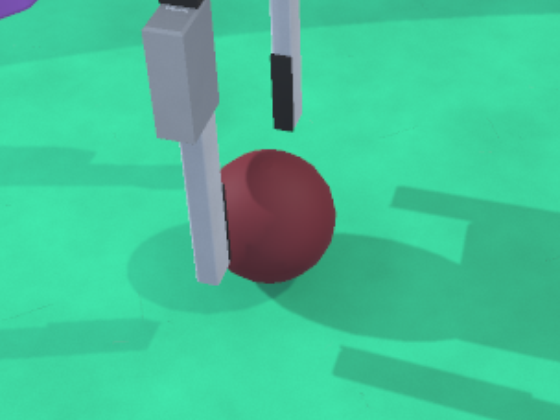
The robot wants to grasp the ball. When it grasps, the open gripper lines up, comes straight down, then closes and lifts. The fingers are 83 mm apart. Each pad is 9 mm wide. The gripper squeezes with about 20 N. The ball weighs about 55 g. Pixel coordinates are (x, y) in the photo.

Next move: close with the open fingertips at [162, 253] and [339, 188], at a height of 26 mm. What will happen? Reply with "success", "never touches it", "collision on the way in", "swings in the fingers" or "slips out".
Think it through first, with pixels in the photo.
Way in: clear.
The fingers overlap it by 30 mm from their tips.
Width at the pads: 55 mm
Once gripped, the pads press on it head-on.
Weight: about 55 g
Center of mass: [269, 216], 4 mm horizontally from the middle of where it's gripped
The pads can hold that.
Answer: success
